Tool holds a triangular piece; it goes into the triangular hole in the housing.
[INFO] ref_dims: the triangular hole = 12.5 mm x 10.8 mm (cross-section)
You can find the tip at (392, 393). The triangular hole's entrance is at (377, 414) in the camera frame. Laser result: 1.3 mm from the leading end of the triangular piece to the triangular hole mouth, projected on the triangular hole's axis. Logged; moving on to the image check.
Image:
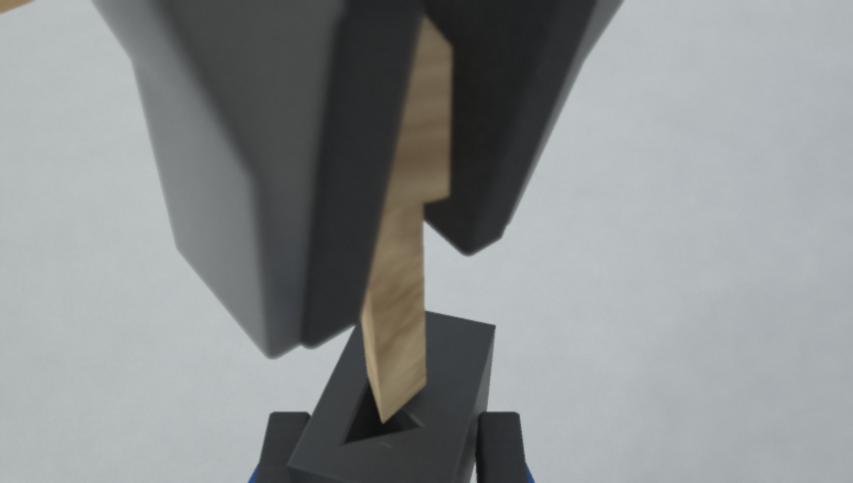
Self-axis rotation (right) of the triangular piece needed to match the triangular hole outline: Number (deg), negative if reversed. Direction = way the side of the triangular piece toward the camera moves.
-33

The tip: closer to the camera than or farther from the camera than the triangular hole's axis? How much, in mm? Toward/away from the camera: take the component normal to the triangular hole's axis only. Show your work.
Tip at (392, 393), triangular hole at (377, 414)
Gap along the axis ≈ 1.3 mm
Pushed straight in, it lands at (392, 398)
Its miss has a component of 14.8 px farther from the camera
Scale that way ≈ 5.19 px/mm
Offset = 14.8 / 5.19 = 2.9 mm
So: Farther, 2.9 mm

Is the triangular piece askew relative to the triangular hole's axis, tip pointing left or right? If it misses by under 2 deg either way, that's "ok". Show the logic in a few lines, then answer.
Tip at (392, 393)
30 mm back along its center line: (381, 260)
If it were straight, that would be at (382, 260)
The difference has a component of 1.0 px left
At about 7.54 px/mm, that's 1.0 / 7.54 = 0.1 mm
Its tail end leans asin(0.1 / 30) = 0° that way
So: ok

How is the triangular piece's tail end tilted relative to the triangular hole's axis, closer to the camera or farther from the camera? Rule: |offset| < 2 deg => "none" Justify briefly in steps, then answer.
If it were straight, the triangular piece would be seen about 35° from end-on
It's seen about 35° from end-on
Its tail end leans 35 - 35 = 0°
So: none
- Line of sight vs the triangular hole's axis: 33 deg
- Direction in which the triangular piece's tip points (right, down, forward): [0.01, 0.74, 0.67]
